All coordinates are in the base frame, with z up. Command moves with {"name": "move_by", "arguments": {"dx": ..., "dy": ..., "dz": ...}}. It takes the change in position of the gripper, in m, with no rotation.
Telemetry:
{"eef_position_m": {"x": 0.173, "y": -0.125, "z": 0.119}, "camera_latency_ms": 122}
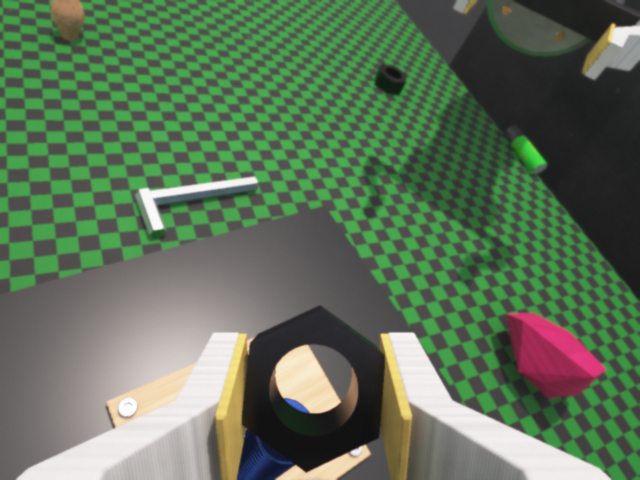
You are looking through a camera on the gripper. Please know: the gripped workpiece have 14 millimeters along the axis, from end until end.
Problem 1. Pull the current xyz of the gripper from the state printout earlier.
{"x": 0.173, "y": -0.125, "z": 0.119}
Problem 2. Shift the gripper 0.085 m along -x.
{"name": "move_by", "arguments": {"dx": -0.085, "dy": 0.000, "dz": 0.000}}
